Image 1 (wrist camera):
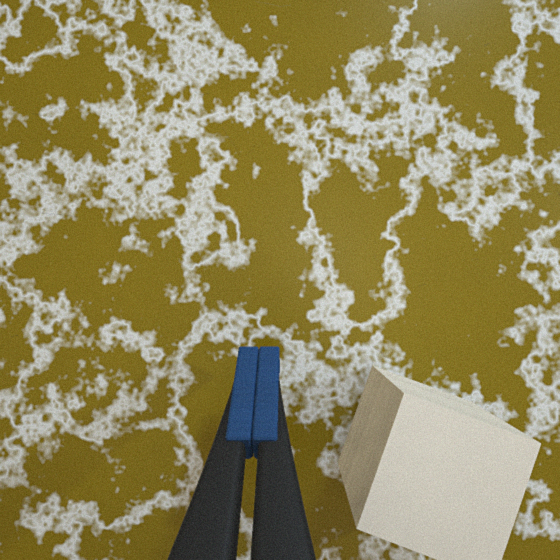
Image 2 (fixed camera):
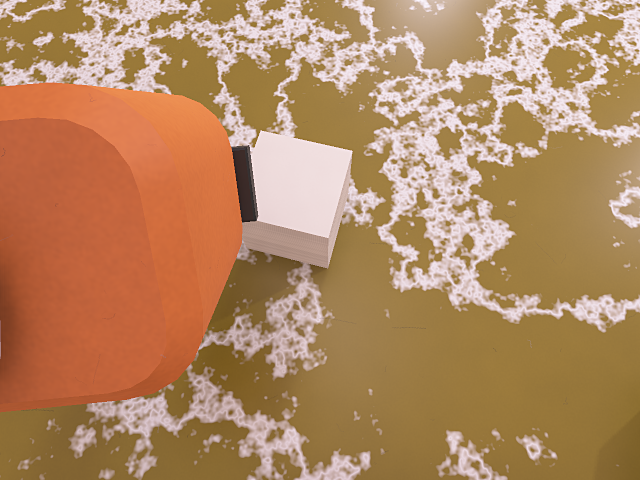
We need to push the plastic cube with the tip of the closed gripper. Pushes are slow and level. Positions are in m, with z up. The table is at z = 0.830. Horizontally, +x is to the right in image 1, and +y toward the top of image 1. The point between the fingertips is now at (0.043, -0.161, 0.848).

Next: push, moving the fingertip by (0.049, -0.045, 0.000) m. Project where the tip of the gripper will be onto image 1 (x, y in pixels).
(410, 496)

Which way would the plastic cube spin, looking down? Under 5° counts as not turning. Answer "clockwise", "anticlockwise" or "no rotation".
anticlockwise

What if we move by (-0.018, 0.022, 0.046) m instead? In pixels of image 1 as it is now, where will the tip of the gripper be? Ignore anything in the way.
(158, 290)

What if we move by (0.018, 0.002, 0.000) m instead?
(314, 349)

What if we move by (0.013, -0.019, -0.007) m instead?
(298, 408)

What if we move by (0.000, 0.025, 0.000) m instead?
(259, 280)
